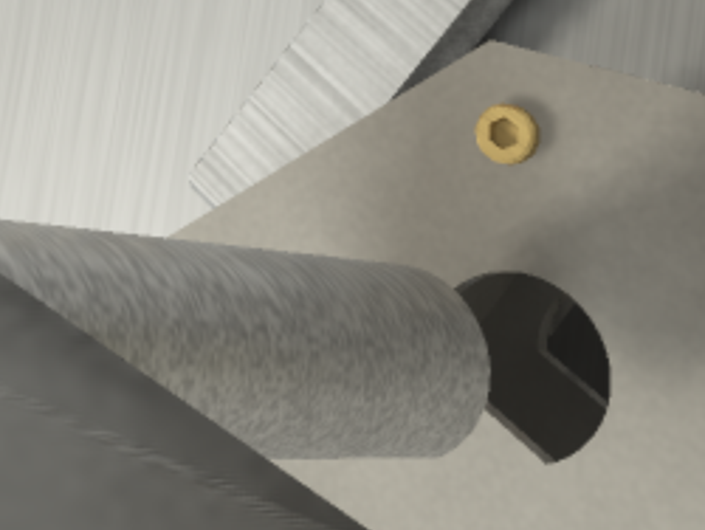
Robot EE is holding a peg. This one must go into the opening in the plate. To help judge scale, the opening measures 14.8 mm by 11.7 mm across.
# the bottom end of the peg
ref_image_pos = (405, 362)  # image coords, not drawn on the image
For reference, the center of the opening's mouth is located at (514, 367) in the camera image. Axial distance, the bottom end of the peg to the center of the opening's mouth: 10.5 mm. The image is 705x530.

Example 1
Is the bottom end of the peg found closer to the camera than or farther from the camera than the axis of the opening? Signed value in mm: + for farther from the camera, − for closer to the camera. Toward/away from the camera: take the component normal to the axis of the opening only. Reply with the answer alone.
+4.3
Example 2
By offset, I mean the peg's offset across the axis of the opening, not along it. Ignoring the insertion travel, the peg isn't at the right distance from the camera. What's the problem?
It's too far from the camera.
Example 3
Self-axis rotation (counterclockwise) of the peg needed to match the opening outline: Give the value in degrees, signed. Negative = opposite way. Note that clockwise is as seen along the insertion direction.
-8
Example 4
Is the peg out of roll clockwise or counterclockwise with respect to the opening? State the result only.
counterclockwise
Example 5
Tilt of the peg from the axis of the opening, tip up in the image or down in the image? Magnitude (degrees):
down, 3°
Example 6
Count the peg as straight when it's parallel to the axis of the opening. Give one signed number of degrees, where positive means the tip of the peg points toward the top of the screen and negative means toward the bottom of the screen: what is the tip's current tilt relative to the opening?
-3
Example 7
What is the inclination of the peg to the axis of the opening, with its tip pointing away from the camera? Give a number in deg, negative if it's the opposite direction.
-5
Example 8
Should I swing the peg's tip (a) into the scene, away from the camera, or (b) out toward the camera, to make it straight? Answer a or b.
a
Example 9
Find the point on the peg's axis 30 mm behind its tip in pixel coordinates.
(180, 350)
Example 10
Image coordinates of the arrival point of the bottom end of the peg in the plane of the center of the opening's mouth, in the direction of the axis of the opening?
(459, 359)
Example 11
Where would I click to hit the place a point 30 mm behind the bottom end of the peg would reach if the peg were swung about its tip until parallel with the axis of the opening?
(214, 370)
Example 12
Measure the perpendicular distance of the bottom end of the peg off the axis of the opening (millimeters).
4.4 mm
